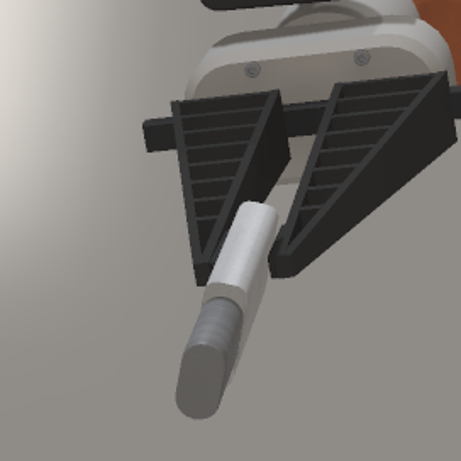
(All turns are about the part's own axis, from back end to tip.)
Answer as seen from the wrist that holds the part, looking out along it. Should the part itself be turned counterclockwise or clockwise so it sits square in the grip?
clockwise
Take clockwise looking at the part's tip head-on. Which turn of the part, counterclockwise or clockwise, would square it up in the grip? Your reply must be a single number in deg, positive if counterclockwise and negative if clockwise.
20
